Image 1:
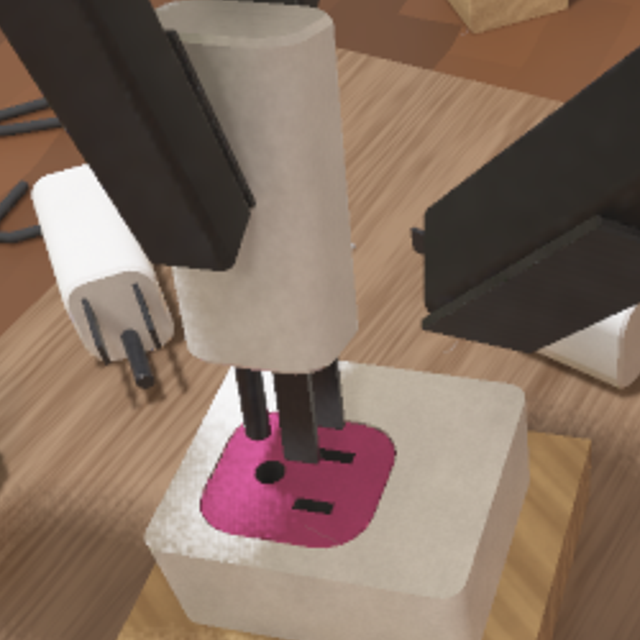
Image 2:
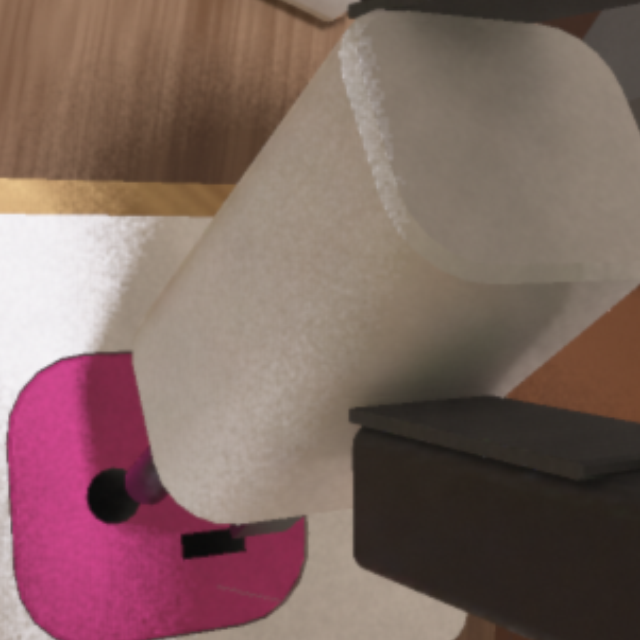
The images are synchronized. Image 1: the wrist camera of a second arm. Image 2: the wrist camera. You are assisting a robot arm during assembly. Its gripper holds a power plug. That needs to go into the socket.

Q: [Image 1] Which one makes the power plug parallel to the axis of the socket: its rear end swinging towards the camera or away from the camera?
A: Towards
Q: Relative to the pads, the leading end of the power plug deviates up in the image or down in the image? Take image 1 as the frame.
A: Down
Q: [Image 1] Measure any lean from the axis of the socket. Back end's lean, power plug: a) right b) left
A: a
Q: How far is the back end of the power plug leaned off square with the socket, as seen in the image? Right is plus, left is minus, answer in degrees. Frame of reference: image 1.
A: 9°
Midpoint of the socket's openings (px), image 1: [298, 476]
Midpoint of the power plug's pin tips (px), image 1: [289, 440]
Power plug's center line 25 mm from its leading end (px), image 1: [270, 305]
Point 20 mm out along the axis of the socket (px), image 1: [272, 397]
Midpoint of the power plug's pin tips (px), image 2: [199, 478]
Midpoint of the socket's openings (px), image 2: [165, 490]
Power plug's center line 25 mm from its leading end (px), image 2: [293, 377]
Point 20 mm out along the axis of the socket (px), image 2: [240, 474]
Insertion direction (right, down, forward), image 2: [-0.56, 0.23, 0.80]
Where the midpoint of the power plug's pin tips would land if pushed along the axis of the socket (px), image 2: [166, 486]
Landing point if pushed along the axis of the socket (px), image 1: [300, 474]
